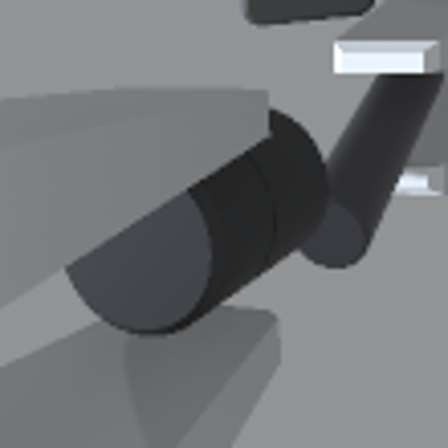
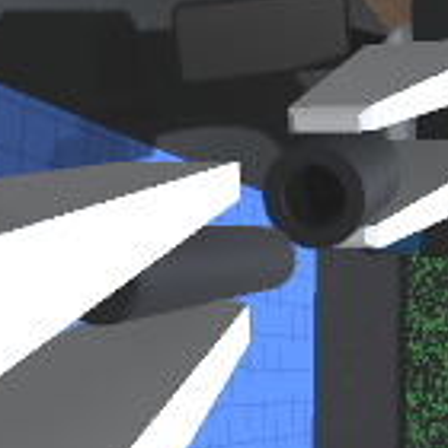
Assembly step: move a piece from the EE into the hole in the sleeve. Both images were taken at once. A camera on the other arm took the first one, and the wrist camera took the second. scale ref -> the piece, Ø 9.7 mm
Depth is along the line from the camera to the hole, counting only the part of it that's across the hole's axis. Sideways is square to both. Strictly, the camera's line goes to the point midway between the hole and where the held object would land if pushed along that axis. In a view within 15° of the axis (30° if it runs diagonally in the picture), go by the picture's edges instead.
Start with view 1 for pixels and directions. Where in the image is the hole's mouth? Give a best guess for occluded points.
[255, 182]
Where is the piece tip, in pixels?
[328, 235]
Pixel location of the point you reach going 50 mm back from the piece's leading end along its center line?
[409, 82]
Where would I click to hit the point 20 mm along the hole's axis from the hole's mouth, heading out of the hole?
[320, 149]
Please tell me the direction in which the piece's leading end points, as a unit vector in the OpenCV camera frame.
[-0.31, 0.35, -0.88]
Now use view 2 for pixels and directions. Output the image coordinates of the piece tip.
[266, 258]
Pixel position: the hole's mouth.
[312, 197]
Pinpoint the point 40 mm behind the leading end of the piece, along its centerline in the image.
[160, 268]
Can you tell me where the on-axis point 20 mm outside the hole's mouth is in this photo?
[266, 225]
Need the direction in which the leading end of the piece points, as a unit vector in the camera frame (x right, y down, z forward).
[0.29, 0.11, 0.95]
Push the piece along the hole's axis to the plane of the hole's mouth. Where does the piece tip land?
[286, 244]
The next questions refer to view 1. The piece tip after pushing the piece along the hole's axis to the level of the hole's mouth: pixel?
[300, 255]
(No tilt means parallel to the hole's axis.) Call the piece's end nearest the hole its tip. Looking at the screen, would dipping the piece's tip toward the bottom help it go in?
No
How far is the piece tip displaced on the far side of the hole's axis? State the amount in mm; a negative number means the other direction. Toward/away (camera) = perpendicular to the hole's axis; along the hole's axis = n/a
-0.1
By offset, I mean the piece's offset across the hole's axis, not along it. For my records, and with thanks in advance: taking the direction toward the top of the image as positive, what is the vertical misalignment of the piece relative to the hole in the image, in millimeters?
-9.4 mm
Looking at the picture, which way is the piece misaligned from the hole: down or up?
Down
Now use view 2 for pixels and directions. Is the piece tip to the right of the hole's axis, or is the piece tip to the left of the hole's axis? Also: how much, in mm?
left, 4.5 mm
